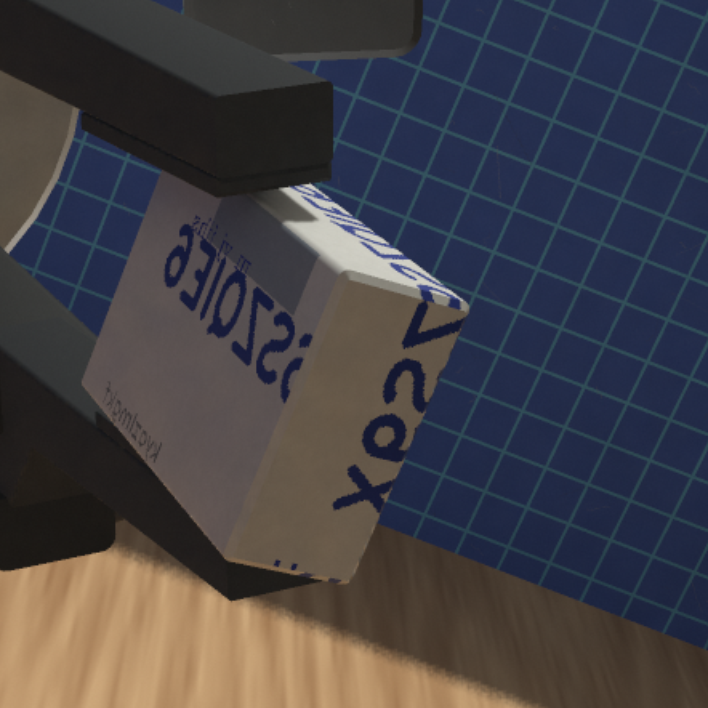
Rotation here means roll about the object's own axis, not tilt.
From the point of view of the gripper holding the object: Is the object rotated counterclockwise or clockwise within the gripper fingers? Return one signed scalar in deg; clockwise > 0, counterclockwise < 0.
-22
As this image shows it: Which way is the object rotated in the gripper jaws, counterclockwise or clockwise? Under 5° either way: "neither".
clockwise
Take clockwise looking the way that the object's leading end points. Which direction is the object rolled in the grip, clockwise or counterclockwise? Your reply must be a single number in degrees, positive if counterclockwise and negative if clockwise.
22
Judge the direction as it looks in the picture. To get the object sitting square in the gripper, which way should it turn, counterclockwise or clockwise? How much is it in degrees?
22° counterclockwise
